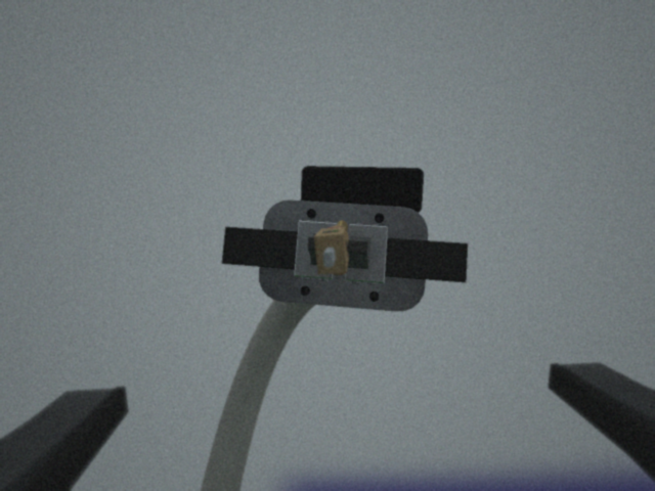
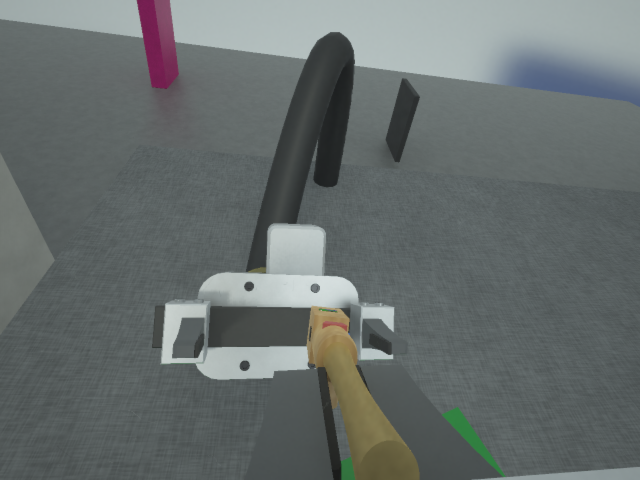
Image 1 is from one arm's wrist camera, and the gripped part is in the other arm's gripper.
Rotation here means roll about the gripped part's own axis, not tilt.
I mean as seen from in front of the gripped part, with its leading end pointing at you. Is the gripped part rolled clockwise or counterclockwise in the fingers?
counterclockwise

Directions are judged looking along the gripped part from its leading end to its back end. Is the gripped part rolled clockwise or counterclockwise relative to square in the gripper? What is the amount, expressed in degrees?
9° counterclockwise

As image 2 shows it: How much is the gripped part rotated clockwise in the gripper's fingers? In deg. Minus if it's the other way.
9
